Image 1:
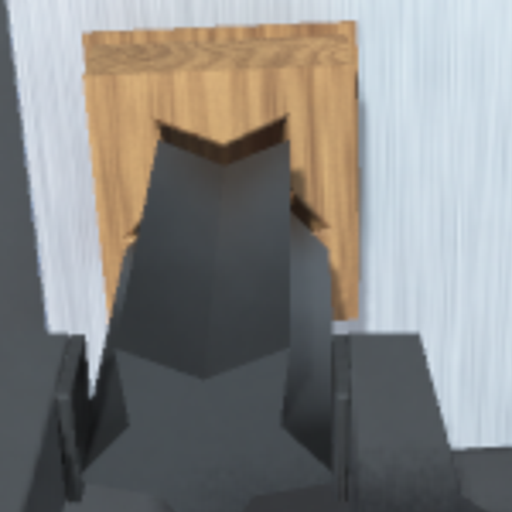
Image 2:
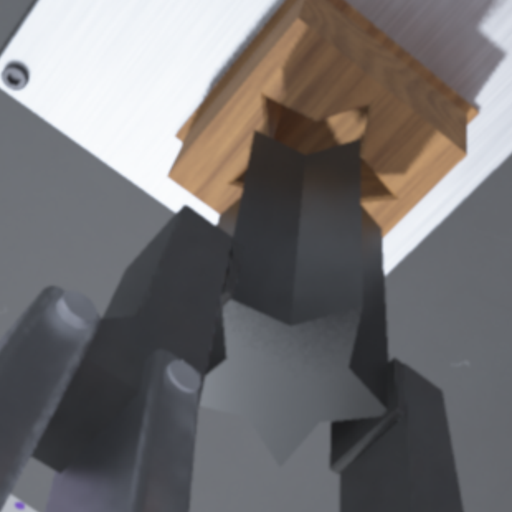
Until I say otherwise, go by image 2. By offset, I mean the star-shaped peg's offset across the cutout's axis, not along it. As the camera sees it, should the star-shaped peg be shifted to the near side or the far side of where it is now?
the near side

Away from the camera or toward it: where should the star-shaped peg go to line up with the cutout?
Toward it

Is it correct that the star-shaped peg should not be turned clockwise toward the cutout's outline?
Yes

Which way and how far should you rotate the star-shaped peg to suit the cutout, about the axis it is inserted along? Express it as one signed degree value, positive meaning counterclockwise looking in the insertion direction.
+1.8°

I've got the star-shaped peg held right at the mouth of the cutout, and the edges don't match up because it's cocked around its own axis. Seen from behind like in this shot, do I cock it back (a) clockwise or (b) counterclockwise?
b

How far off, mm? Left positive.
0.7 mm

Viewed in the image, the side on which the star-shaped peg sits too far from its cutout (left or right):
Left

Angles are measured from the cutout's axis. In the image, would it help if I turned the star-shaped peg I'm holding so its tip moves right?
Yes

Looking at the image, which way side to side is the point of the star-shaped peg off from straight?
Left

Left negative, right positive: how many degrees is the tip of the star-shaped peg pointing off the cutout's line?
-4.0°

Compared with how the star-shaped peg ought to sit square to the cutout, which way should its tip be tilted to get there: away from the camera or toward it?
Toward it

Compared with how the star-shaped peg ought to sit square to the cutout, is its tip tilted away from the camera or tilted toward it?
Away from the camera
